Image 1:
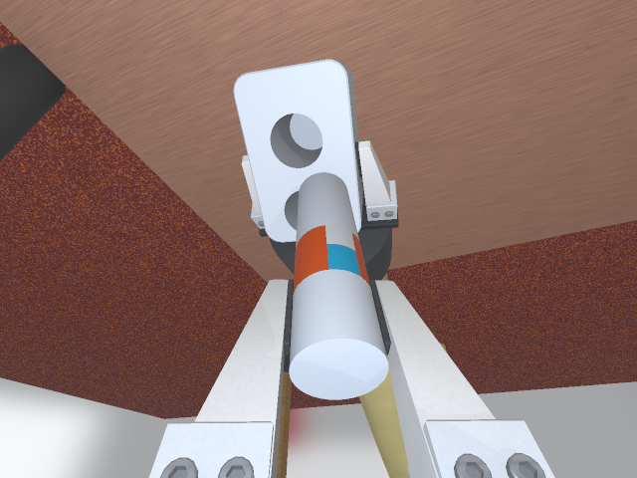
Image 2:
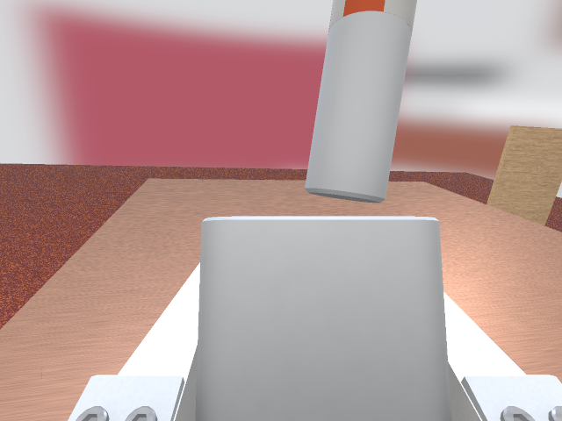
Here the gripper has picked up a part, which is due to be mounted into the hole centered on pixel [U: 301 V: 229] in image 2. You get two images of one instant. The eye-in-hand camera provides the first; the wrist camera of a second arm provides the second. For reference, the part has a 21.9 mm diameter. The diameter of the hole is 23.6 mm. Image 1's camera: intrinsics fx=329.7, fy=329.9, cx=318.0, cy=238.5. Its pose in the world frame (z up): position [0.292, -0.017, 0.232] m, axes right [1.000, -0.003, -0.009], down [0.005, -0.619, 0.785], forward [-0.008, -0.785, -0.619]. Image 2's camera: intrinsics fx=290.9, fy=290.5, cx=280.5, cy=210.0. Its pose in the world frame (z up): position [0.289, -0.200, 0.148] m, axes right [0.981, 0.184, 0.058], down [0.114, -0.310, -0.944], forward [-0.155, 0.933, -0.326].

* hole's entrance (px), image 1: (296, 141)
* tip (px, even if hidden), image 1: (323, 194)
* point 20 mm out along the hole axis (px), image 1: (285, 151)
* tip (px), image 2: (343, 197)
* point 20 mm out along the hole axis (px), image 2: (301, 173)
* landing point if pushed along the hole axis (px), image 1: (325, 189)
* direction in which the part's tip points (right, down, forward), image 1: [-0.03, -0.55, 0.83]
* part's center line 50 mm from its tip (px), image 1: (329, 264)
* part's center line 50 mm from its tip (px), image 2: (371, 17)
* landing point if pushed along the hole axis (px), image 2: (344, 225)

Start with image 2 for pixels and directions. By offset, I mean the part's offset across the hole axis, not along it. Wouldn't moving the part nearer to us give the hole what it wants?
No

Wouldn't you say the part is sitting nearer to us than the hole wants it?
Yes

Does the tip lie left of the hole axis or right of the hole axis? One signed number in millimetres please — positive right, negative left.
12.9

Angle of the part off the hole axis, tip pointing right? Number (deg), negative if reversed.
-10

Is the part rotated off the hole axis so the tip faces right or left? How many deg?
left, 10 degrees

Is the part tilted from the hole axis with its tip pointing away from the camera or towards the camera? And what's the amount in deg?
away, 7 degrees

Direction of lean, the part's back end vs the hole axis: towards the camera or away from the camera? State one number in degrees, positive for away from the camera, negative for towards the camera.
-7

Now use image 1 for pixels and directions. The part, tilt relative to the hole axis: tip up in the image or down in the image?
up
